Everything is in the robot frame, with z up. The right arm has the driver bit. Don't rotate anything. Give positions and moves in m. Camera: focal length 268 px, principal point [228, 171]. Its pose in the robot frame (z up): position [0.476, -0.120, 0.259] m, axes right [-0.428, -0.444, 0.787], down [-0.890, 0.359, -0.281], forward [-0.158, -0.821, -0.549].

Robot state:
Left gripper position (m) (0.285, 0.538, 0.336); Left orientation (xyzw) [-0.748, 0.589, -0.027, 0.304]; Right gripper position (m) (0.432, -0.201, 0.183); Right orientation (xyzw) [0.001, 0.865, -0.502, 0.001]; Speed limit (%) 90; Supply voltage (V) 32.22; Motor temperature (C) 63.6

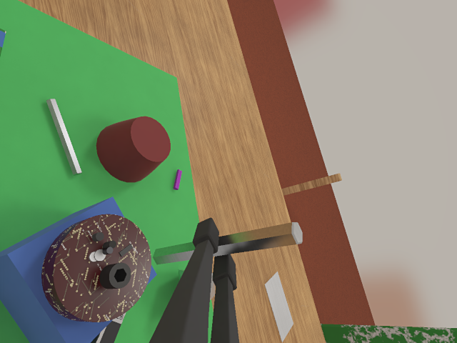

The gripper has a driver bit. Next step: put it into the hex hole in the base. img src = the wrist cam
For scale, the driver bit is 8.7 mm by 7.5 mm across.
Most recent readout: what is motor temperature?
63.6 C
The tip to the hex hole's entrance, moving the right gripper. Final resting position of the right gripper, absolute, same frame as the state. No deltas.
(0.420, -0.207, 0.130)
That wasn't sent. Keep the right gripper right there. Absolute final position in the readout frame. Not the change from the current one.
(0.432, -0.201, 0.183)
